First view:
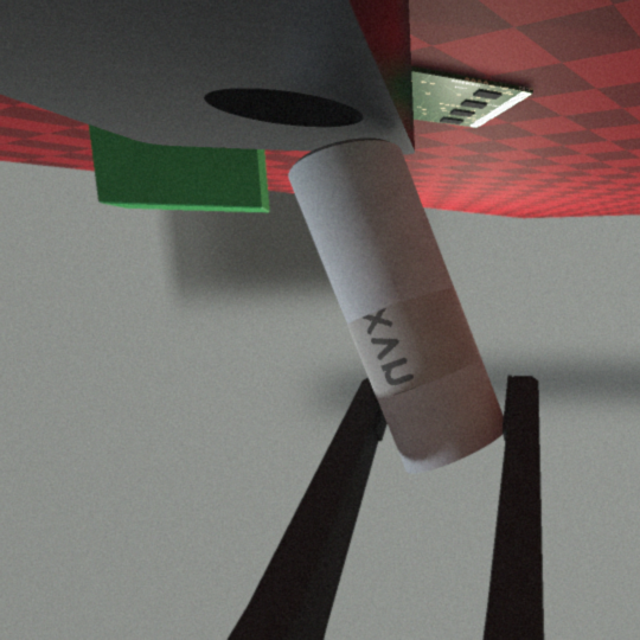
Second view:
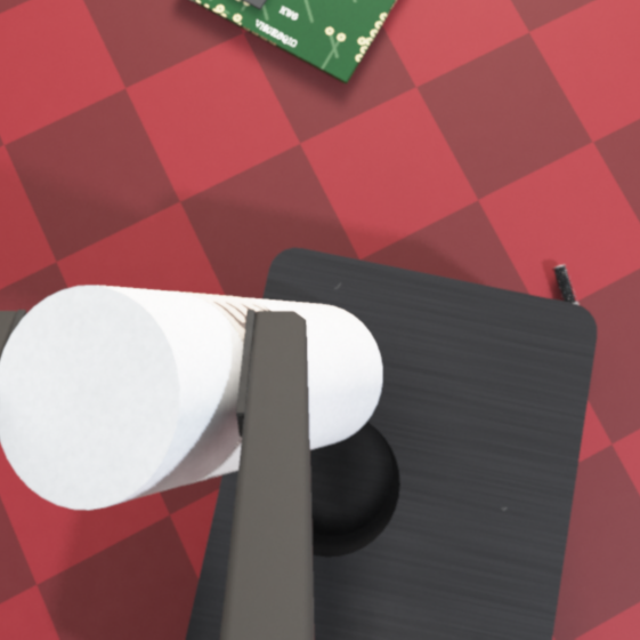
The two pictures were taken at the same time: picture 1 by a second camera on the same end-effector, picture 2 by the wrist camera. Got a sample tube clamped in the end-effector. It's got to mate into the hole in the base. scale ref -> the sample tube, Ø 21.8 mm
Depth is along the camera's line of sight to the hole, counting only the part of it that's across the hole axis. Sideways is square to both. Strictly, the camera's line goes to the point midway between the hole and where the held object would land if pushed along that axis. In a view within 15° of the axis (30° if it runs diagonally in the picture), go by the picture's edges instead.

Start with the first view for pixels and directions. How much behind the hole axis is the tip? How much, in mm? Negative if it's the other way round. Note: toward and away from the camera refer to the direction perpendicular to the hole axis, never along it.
+14.7
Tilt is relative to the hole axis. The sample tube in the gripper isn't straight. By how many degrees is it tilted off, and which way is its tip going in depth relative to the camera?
13°, tip away from the camera
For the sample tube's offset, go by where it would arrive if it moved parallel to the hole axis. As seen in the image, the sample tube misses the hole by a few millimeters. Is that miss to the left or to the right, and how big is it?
To the right, 8.6 mm
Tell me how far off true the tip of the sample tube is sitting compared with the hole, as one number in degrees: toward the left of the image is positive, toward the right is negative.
16°
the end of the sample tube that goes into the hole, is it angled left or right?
left
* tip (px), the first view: (345, 160)
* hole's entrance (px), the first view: (289, 110)
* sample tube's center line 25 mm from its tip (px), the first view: (392, 279)
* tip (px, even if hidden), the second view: (319, 373)
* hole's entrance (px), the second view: (330, 482)
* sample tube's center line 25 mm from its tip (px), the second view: (249, 380)
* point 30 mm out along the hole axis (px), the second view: (324, 498)
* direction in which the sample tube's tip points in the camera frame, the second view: [0.33, 0.13, 0.93]
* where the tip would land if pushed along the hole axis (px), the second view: (320, 375)
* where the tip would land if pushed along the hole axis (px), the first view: (344, 134)
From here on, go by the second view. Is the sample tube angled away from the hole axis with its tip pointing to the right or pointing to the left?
right
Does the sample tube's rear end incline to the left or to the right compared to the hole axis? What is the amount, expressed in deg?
20° left
